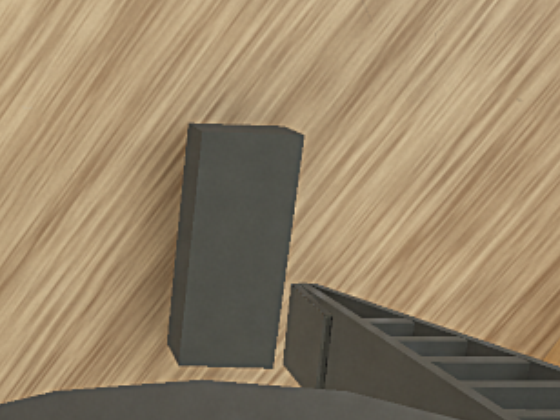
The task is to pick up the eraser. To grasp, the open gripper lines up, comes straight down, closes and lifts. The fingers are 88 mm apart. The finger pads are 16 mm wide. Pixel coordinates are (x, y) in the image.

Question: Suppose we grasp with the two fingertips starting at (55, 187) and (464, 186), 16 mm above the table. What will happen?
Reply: The fingers miss it, and close on air.
